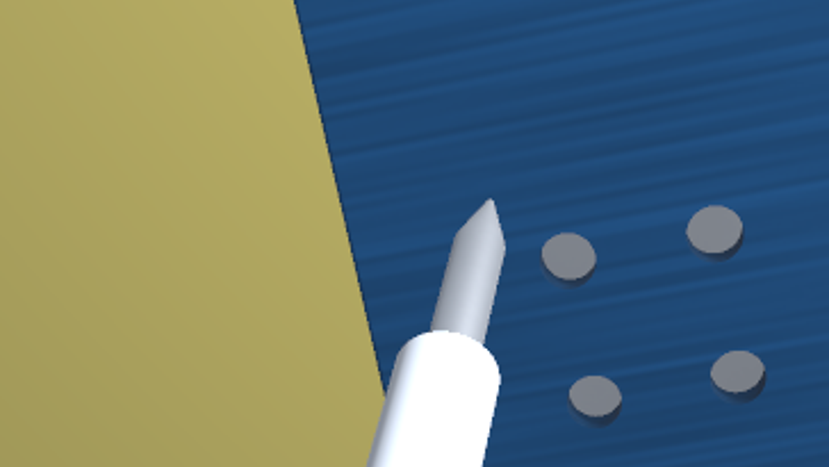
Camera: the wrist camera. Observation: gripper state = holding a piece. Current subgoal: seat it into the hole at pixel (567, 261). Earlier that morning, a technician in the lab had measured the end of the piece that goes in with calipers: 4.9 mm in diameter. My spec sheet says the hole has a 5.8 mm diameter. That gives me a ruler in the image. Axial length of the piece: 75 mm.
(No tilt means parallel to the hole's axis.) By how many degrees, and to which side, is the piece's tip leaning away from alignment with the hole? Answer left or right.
4 degrees, right
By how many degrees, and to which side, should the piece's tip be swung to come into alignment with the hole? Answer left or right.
4 degrees, left
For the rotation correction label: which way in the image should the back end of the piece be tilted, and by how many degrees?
Right, 4°
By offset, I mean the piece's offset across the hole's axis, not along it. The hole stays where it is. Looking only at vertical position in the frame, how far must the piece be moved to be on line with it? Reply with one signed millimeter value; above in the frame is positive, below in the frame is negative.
-7.9 mm
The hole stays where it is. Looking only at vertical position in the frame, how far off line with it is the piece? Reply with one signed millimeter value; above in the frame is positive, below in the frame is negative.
+7.9 mm
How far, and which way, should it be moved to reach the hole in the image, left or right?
7.1 mm right
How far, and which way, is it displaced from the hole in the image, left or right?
7.1 mm left
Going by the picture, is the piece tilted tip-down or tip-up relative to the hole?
tip-up
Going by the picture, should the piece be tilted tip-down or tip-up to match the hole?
tip-down
